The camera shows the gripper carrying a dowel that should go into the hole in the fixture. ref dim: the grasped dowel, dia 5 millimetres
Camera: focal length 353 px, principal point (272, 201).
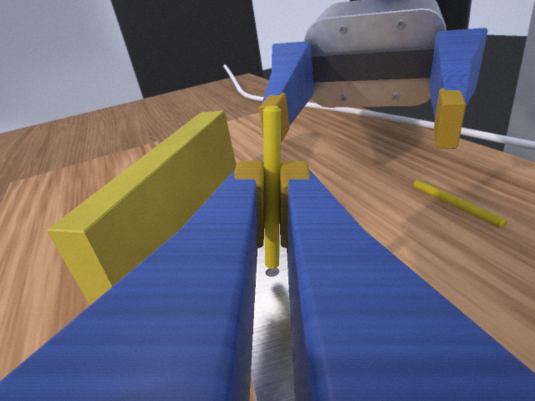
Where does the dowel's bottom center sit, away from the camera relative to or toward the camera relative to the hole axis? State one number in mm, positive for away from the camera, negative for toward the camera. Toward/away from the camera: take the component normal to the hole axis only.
-3.3

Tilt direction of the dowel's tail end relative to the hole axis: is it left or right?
Right

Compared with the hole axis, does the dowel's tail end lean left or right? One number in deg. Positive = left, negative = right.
-9

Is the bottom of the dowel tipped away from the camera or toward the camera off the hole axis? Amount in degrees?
Toward, 3°

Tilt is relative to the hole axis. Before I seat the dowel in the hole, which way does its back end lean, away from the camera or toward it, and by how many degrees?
Away from the camera, by 3 degrees.

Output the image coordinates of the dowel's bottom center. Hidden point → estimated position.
(272, 266)

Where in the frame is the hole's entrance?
(272, 271)

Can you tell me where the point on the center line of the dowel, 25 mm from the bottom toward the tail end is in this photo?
(272, 202)

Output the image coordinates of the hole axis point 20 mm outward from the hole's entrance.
(263, 227)

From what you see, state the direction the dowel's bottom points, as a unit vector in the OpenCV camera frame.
[0.00, 0.89, 0.46]

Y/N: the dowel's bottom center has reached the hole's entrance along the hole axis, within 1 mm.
No

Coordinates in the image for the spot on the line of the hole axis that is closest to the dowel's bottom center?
(270, 260)

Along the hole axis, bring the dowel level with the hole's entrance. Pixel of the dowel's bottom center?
(274, 277)
